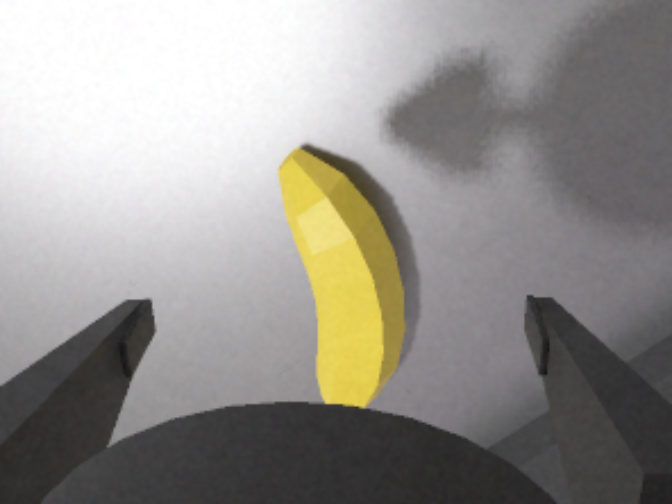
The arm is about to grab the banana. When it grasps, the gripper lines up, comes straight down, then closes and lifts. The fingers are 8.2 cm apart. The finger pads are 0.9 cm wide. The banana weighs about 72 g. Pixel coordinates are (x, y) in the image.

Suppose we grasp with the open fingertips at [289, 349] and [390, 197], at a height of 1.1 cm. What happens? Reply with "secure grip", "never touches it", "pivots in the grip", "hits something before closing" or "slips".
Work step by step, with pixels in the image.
Way in: clear.
The fingers overlap it by 2.0 cm from their tips.
Width at the pads: 5.6 cm
Once gripped, the pads press on it about 15° from head-on.
Weight: about 72 g
Center of mass: [349, 296], 1.1 cm horizontally from the middle of where it's gripped
The pads can hold that.
Answer: secure grip
